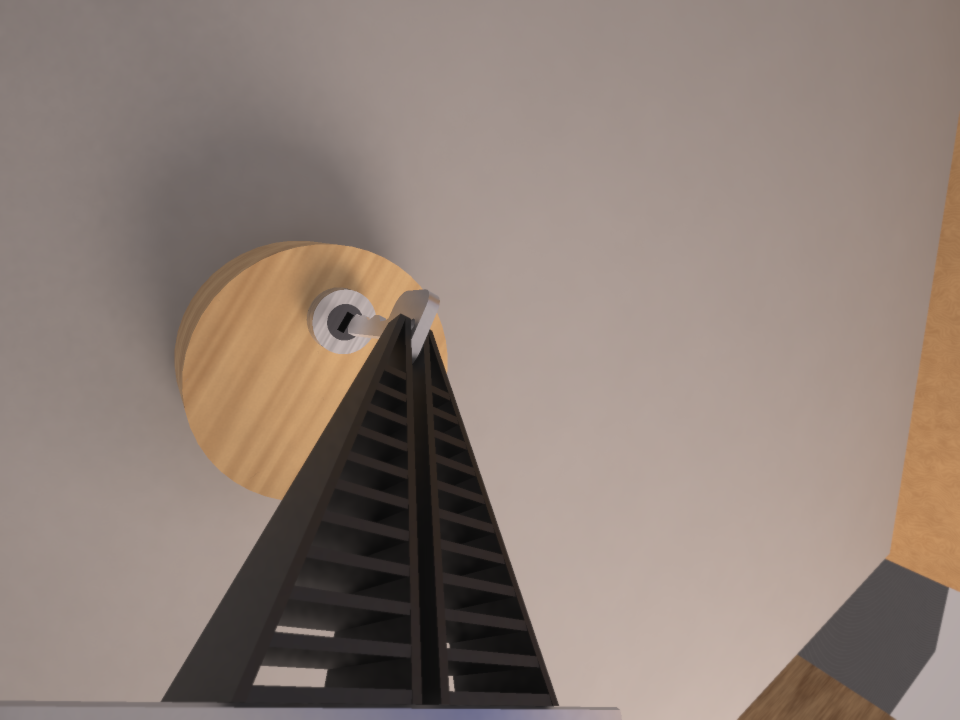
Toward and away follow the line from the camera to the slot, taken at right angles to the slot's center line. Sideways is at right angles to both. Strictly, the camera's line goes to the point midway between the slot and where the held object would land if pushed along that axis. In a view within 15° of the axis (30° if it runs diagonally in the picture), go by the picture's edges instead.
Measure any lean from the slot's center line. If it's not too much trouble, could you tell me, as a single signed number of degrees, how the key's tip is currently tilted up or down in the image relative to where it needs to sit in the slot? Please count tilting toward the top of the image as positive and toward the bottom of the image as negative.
-7°
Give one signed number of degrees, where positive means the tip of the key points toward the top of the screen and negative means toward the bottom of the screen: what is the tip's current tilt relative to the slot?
-7
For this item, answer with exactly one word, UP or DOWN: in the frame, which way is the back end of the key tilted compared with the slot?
UP
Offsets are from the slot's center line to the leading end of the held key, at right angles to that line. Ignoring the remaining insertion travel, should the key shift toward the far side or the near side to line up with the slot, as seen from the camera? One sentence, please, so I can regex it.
It should shift toward the far side.
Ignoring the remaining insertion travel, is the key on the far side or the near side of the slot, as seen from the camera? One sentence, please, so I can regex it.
It is on the near side.
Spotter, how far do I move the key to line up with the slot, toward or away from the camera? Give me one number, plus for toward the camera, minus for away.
-1.4 mm
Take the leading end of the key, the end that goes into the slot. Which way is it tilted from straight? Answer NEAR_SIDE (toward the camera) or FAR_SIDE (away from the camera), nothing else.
FAR_SIDE
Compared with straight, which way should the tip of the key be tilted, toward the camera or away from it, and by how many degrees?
Toward the camera, 5°
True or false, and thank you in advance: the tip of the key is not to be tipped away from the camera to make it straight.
True
